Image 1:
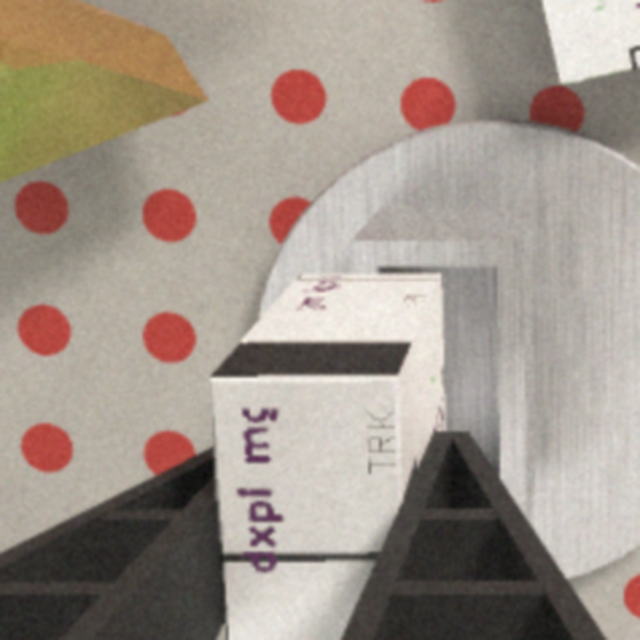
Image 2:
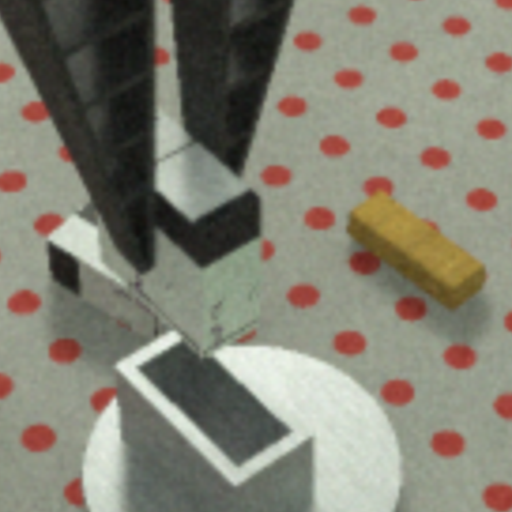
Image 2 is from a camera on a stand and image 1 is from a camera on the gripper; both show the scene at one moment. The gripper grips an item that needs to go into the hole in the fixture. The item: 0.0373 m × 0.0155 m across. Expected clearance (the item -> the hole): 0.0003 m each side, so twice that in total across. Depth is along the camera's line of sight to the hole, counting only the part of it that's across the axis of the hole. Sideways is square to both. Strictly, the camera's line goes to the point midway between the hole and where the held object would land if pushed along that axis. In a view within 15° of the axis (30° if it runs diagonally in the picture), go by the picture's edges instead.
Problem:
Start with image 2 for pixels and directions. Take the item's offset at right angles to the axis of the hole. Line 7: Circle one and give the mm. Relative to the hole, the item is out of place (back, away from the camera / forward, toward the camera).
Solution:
Back, away from the camera, 3 mm

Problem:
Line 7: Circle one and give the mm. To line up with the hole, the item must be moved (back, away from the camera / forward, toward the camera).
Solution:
Forward, toward the camera, 3 mm

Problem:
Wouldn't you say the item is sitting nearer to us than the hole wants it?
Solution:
No

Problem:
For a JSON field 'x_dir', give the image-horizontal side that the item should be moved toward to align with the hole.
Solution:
right

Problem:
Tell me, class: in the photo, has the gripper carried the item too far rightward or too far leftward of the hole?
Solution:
It has carried it too far leftward.
